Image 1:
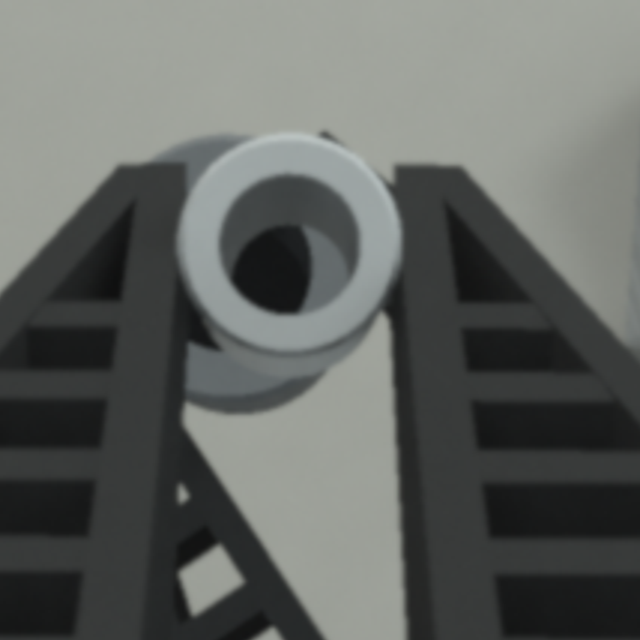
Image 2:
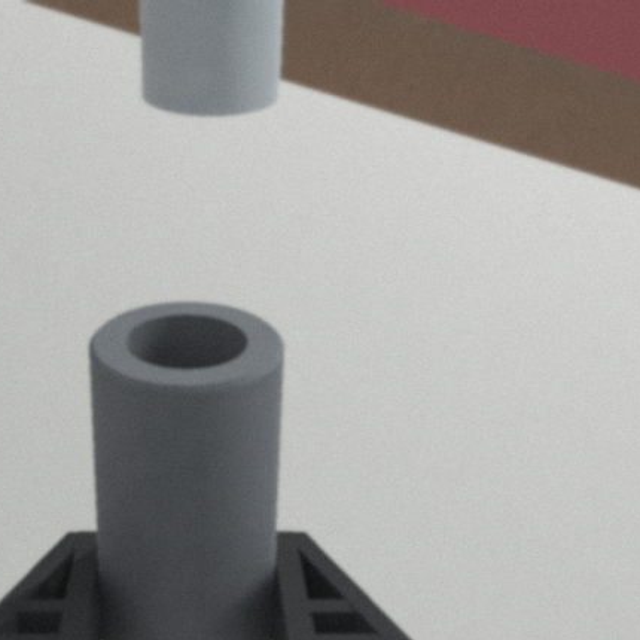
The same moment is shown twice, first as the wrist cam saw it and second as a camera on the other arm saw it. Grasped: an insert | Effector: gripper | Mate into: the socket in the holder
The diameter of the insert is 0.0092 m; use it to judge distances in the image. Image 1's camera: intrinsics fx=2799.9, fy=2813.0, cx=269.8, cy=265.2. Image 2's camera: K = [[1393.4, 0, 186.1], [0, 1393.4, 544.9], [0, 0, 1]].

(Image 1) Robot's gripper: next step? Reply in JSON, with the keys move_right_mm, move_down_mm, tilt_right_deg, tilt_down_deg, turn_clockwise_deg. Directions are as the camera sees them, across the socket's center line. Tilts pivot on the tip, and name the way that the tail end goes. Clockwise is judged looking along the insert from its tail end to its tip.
{"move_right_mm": -3.5, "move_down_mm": -2.3, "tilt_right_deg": 0, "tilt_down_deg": 0, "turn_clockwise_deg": 0}
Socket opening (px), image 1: (228, 267)
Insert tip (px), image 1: (289, 283)
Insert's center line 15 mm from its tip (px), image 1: (289, 260)
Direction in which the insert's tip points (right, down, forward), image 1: [0.01, 0.07, 1.00]
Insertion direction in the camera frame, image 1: [0.01, 0.07, 1.00]
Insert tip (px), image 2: (210, 95)
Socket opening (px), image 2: (186, 341)
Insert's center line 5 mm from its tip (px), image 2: (211, 17)
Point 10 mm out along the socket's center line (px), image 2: (186, 217)
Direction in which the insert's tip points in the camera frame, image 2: [0.00, 0.82, 0.57]
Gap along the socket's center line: 20.1 mm
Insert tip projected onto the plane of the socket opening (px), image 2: (207, 363)
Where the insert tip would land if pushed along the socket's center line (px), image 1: (289, 308)
